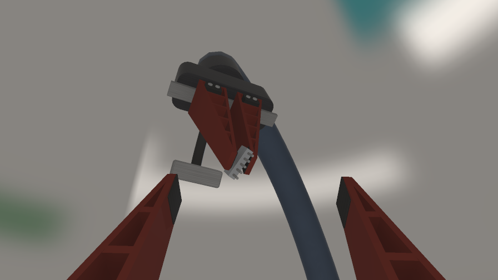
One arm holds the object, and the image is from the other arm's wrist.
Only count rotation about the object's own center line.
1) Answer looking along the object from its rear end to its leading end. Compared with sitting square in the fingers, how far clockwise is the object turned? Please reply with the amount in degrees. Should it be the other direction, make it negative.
-20

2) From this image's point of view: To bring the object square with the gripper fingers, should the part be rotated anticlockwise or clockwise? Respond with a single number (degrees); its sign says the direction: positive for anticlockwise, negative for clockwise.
20

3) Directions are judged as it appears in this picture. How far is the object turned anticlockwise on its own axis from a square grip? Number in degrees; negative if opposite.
-20
